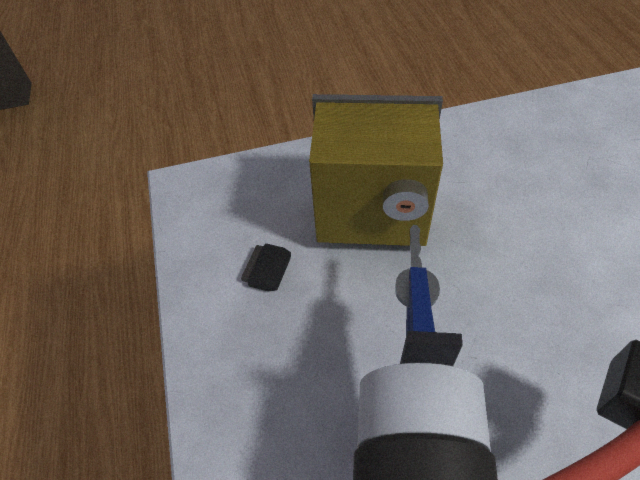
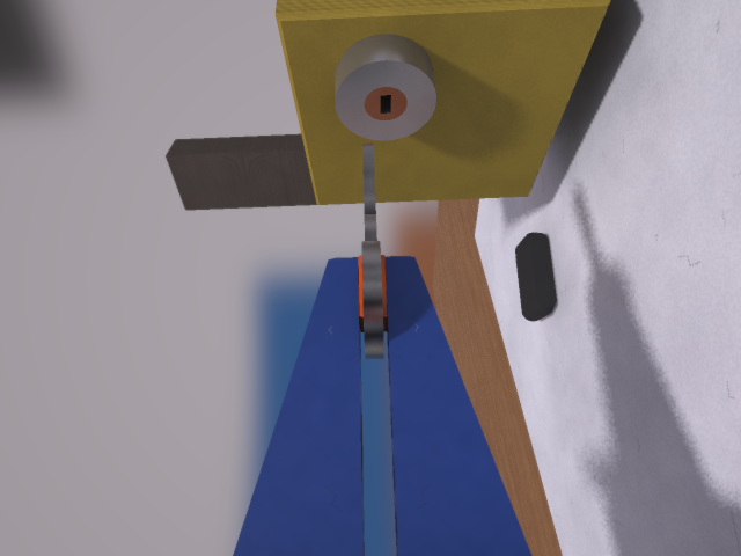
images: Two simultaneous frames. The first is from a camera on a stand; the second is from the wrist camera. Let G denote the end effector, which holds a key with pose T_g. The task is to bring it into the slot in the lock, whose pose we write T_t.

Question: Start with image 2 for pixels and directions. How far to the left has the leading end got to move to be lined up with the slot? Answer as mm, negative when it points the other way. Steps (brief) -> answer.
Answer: Leading end at [368, 145], slot at [385, 104]
Gap along the axis ≈ 19.5 mm
Pushed straight in, it lands at [366, 91]
Its miss has a component of 18.7 px to the left
Scale that way ≈ 3.59 px/mm
Offset = 18.7 / 3.59 = 5.2 mm
=> -5.2
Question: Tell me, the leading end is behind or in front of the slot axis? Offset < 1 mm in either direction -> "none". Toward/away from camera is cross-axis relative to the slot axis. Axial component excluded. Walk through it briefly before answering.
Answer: Image 2: leading end at [368, 145], slot at [385, 104]
Image 1: leading end at [414, 226], slot at [405, 206]
Let g be the gap along the axis, d the offset away from image 2's camera, and s the offset to the right in image 2
s ≈ -5.2 mm
In image 2 it looks 9.5 mm out along the axis: 0.68 g + 0.74 d + 0.02 s = 9.5
In image 1 it looks 5.2 mm across the axis (right is positive): -1.0 d - 0.09 s = 5.2
Solving: g = 19.3 mm, d = -4.7 mm
=> in front
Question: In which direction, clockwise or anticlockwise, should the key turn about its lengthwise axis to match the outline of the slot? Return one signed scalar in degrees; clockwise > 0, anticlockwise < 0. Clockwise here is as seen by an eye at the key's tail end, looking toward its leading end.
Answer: -1
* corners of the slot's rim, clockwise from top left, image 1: [400, 205], [410, 205], [410, 208], [400, 208]
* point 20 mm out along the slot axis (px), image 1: [406, 231]
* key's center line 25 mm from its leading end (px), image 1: [416, 260]
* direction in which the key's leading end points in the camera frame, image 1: [0.07, -0.81, 0.59]
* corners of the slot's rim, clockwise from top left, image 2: [380, 95], [391, 94], [391, 112], [380, 113]
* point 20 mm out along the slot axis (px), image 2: [388, 158]
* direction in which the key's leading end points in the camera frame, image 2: [-0.03, -0.88, 0.47]
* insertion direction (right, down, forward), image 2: [-0.03, -0.88, 0.47]
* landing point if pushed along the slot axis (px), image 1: [413, 201]
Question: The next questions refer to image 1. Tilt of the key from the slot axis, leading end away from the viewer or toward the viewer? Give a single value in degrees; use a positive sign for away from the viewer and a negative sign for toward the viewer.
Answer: 0
